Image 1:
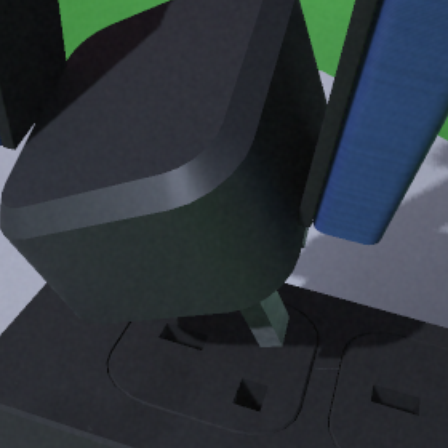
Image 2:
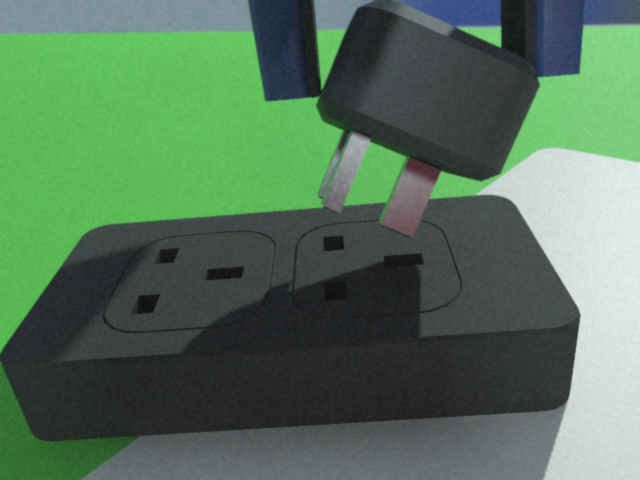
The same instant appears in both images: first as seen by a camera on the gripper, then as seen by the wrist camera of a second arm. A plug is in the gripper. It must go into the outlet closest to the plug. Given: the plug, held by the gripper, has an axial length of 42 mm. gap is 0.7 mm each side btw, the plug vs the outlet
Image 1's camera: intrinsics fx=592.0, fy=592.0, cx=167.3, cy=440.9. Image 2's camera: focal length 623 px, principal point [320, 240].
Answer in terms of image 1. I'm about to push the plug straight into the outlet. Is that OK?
Not yet. Tilt the plug's top 29° right and 18° away from the camera, pivoting on its leading end. Shift the plug 2 mm left and 2 mm towards the camera. Then slide it straight in.

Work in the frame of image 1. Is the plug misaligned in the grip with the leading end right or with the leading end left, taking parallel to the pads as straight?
Right
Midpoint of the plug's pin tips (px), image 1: [239, 289]
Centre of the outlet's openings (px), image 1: [218, 346]
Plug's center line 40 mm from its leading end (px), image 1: [137, 101]
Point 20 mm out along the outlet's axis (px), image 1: [237, 260]
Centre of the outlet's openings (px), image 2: [372, 262]
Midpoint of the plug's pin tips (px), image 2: [364, 219]
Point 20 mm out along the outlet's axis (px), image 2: [368, 187]
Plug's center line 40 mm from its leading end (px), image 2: [434, 53]
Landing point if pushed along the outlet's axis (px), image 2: [367, 267]
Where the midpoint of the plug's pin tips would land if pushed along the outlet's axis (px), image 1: [227, 342]

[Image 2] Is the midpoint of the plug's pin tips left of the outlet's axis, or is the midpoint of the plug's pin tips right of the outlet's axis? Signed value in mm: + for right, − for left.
-1

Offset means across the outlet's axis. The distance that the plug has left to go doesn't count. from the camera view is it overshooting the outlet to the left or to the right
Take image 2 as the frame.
to the left
